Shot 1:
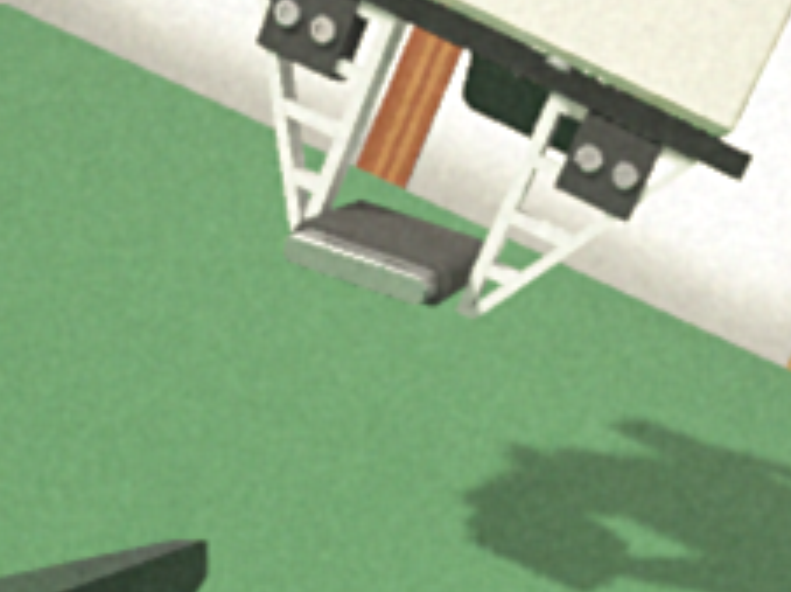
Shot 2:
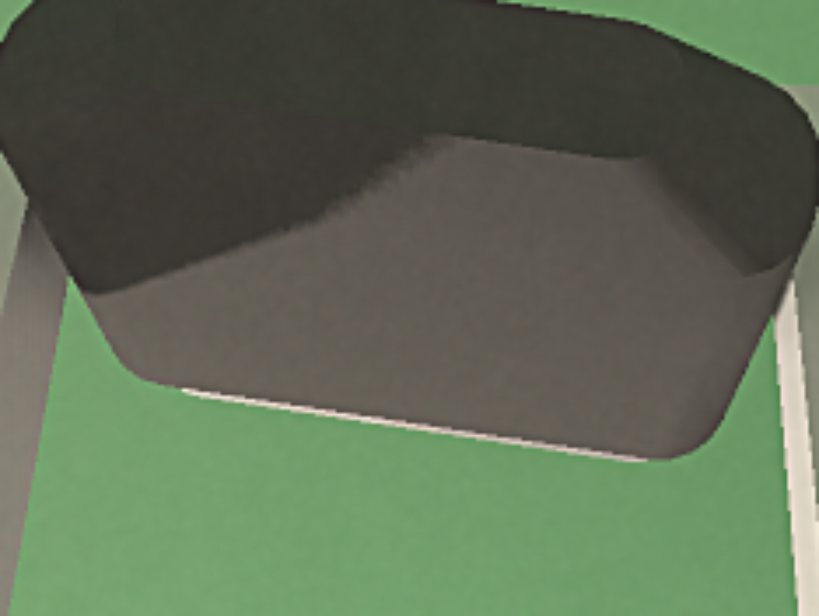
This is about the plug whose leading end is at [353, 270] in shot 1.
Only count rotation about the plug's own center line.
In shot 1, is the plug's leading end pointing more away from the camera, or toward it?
Toward

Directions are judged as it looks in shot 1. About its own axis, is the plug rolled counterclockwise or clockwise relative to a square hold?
Counterclockwise

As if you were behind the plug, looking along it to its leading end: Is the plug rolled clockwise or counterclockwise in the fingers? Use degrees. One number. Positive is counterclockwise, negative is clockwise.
-8

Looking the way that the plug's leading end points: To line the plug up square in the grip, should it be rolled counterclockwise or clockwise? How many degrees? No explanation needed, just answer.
Counterclockwise, 8°

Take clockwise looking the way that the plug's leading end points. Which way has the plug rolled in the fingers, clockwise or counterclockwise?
Clockwise
